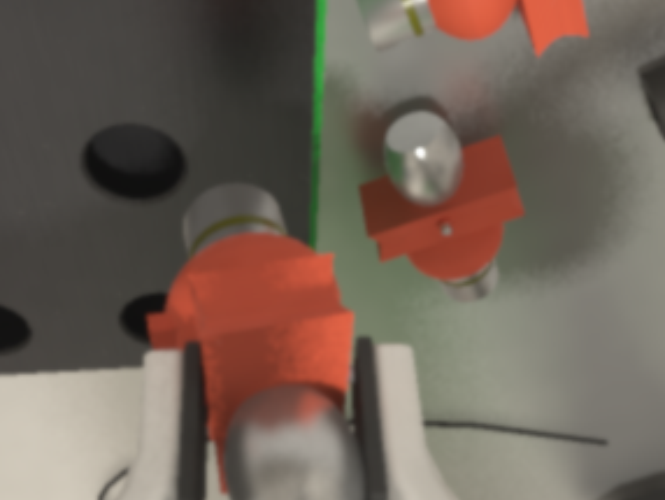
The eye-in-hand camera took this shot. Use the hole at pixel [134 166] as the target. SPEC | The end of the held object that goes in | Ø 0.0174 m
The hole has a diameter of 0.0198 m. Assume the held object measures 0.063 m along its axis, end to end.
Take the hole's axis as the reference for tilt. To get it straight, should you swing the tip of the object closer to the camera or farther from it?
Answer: closer

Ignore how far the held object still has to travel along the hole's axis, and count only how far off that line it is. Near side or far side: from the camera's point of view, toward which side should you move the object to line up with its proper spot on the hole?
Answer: Far side

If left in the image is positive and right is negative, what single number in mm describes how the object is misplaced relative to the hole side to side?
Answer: -18 mm

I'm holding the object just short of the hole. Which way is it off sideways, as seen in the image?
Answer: Right.

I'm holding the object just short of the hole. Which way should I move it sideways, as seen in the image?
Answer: Left.

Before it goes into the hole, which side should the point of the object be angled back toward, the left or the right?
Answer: It should be angled back toward the right.

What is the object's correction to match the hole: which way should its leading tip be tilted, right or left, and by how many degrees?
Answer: Right, 8 degrees

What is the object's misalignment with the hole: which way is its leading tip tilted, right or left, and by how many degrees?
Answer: Left, 8 degrees
